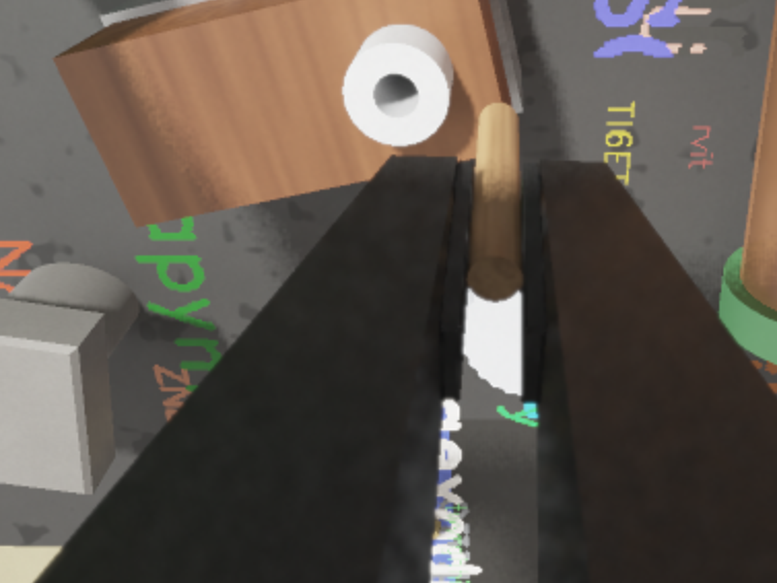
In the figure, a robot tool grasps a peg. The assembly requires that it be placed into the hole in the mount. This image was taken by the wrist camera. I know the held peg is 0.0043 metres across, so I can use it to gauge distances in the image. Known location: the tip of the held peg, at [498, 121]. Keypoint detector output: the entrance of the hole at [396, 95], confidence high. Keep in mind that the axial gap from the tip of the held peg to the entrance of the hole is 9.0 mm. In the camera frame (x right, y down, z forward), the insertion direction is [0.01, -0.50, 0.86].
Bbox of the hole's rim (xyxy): [373, 73, 418, 117]
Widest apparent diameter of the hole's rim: 47 px
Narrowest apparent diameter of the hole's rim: 43 px
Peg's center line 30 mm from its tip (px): [495, 272]
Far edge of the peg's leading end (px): [494, 139]
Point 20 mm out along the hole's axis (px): [371, 161]
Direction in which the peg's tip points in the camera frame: [0.01, -0.55, 0.84]
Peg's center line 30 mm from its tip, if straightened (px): [493, 255]
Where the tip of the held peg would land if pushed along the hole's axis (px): [499, 95]
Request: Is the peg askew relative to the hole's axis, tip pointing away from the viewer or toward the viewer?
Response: Toward
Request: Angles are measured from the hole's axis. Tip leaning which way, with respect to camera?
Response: Toward the camera.
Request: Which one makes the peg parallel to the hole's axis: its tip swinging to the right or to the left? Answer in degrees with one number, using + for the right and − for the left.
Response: 1
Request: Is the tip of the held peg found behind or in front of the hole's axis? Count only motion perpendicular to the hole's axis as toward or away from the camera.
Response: In front
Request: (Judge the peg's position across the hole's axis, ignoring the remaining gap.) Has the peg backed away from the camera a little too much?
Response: No
